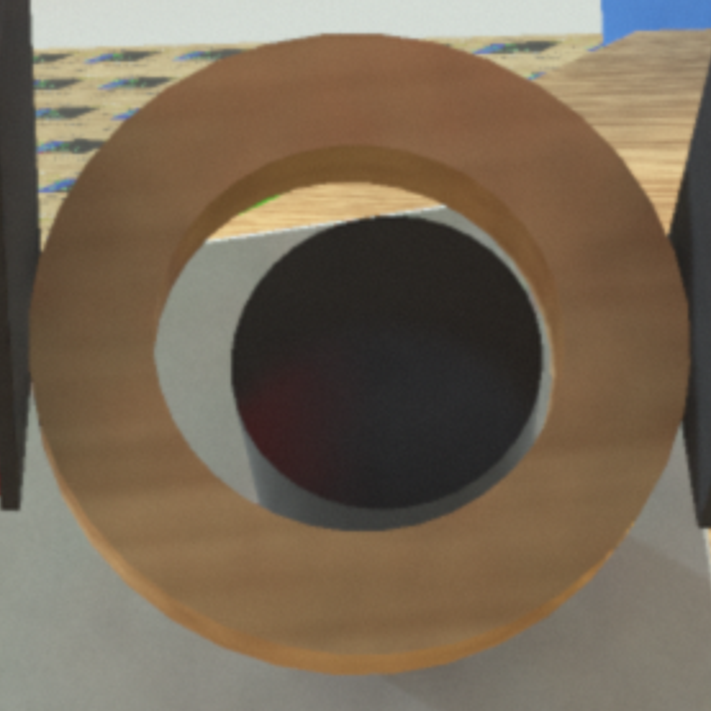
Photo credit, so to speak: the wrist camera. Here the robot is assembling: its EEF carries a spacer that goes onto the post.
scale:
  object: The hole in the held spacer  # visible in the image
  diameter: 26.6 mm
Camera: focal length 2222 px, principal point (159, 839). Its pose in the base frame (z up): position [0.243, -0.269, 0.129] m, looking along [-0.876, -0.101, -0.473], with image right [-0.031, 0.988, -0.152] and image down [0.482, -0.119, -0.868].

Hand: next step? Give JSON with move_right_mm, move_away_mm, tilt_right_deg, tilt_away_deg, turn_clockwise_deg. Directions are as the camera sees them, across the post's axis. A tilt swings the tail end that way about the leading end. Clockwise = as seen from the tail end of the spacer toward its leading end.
{"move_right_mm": 2.3, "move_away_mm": 4.5, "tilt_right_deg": -7, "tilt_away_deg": 0, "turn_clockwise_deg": 0}
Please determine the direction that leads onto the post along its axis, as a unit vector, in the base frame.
[-0.77, 0.00, -0.63]
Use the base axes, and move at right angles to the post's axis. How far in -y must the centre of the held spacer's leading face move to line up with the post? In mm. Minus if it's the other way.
-2.5
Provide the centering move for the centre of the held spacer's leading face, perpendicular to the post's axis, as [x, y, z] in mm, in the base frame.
[-2.8, 2.5, 3.4]
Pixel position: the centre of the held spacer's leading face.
(352, 367)
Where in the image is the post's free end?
(385, 360)
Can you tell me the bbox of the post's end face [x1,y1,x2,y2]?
[230, 215, 542, 509]
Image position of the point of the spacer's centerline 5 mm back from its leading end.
(358, 336)
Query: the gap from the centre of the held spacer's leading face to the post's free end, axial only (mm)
10.3
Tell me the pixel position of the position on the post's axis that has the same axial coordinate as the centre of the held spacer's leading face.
(382, 300)
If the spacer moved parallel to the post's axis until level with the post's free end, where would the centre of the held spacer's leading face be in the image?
(357, 422)
